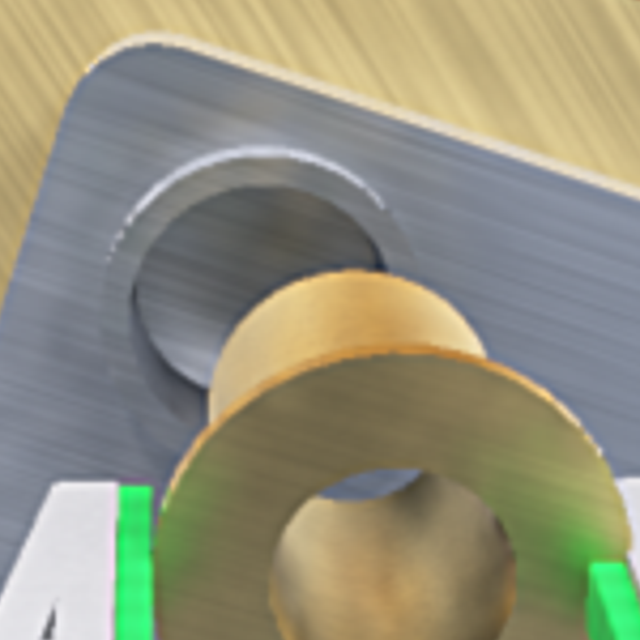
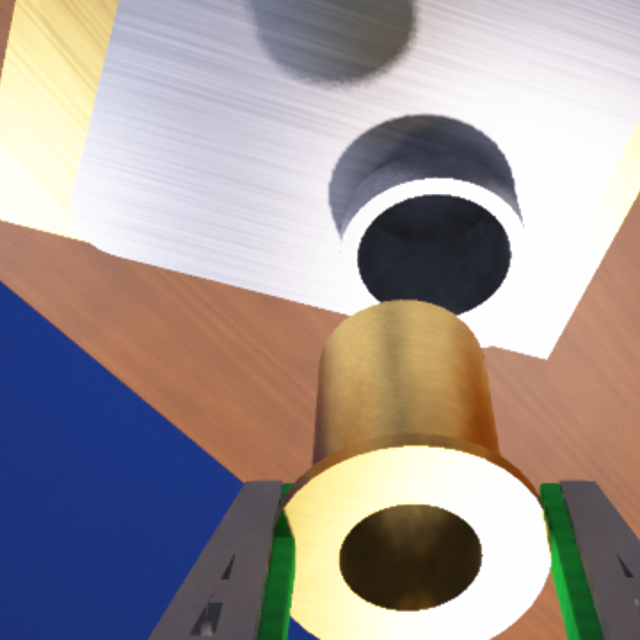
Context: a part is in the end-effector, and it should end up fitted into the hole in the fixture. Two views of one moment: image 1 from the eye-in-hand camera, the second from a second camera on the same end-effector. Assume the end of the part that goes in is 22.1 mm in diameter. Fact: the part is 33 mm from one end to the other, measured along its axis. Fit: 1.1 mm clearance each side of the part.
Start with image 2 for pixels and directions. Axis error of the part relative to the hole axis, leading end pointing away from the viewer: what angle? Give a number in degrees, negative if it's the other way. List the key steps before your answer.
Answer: Leading end at (402, 370)
30 mm back along its center line: (410, 540)
If it were straight, that would be at (409, 561)
The difference has a component of 19.5 px toward the viewer
At about 6.19 px/mm, that's 19.5 / 6.19 = 3.2 mm
Its rear end leans asin(3.2 / 30) = 6° that way, so its leading end points away from the viewer
Final answer: 6
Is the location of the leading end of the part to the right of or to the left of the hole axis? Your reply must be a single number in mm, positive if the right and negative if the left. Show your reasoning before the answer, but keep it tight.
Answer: Leading end at (402, 370), hole at (434, 258)
Gap along the axis ≈ 27.5 mm
Pushed straight in, it lands at (397, 248)
Its miss has a component of 36.3 px to the left
Scale that way ≈ 6.43 px/mm
Offset = 36.3 / 6.43 = 5.6 mm
Final answer: -5.6
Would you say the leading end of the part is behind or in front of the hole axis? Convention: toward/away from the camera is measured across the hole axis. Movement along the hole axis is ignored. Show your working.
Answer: Leading end at (402, 370), hole at (434, 258)
Gap along the axis ≈ 27.5 mm
Pushed straight in, it lands at (397, 248)
Its miss has a component of 13.2 px toward the viewer
Scale that way ≈ 5.22 px/mm
Offset = 13.2 / 5.22 = 2.5 mm
Final answer: in front
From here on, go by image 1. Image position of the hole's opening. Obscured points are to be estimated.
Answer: (263, 318)
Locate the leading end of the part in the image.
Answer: (351, 409)
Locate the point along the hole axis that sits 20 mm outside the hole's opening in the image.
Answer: (272, 363)
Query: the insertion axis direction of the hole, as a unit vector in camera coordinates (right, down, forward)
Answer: [-0.01, -0.19, 0.98]
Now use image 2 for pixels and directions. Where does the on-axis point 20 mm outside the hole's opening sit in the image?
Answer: (442, 344)
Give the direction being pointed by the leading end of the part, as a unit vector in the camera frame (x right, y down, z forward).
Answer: [-0.05, -0.42, 0.91]
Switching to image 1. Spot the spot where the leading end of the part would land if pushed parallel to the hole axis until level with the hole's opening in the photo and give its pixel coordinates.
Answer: (327, 340)
